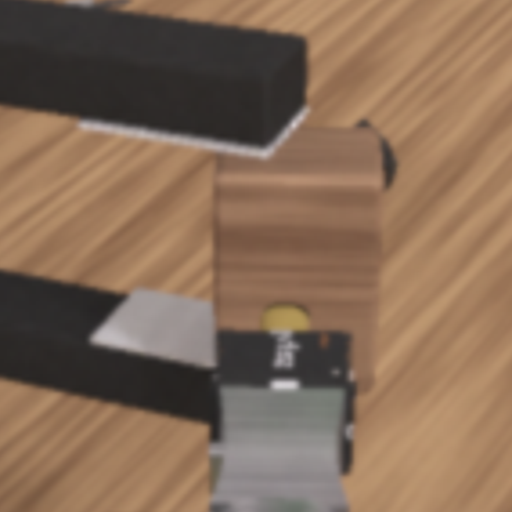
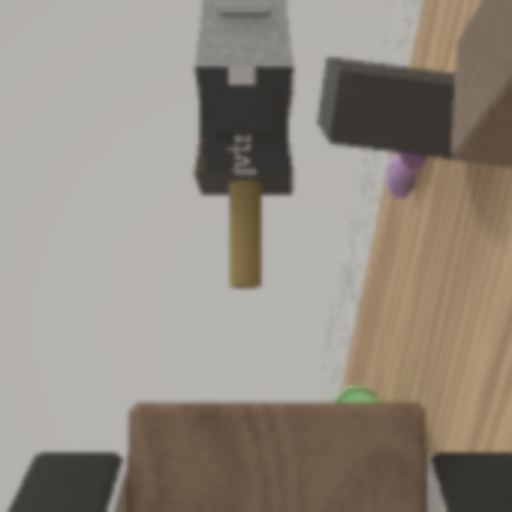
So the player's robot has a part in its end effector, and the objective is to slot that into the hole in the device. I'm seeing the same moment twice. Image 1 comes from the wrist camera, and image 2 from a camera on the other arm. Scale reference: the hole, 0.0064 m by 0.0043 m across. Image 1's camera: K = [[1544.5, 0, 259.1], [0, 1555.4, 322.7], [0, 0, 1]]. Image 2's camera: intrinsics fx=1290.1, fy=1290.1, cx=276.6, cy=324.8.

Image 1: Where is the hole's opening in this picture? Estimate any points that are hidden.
[285, 316]
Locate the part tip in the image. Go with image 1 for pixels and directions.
[284, 319]
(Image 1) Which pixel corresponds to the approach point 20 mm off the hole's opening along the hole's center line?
[283, 400]
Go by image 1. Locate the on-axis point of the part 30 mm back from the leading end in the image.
[280, 463]
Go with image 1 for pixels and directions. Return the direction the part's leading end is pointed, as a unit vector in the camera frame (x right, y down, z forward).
[0.03, -0.51, 0.86]
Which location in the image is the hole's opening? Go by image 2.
[309, 402]
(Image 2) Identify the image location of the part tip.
[245, 286]
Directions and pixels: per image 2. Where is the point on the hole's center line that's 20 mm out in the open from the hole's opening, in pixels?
[309, 231]
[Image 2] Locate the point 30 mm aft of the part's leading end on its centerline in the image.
[245, 34]
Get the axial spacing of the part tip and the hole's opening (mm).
13.5 mm
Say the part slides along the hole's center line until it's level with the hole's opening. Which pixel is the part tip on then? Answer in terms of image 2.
[245, 402]
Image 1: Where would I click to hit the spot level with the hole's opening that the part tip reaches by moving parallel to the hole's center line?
[285, 266]
